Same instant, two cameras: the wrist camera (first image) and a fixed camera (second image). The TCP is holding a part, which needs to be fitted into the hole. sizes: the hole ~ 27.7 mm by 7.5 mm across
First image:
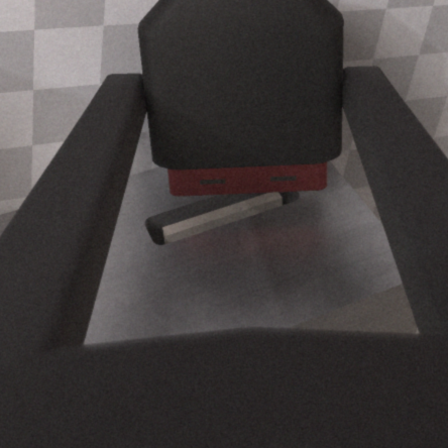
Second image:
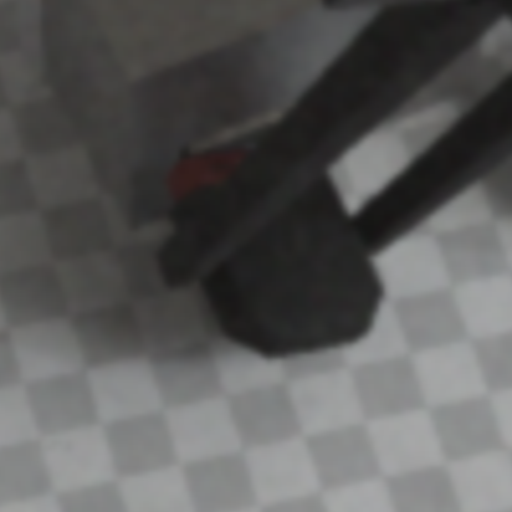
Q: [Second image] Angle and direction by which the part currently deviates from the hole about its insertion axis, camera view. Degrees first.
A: 23° clockwise
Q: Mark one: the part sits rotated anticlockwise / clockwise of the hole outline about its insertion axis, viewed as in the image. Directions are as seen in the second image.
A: clockwise
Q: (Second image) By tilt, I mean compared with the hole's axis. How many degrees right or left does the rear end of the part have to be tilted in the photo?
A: 5° right.
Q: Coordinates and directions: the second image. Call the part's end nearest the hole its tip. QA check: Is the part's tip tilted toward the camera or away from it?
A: The tip is tilted 6° toward the camera.
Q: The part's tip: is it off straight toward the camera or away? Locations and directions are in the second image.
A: Toward, by 6°.
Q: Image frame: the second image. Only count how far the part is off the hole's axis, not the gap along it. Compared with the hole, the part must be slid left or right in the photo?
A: Right
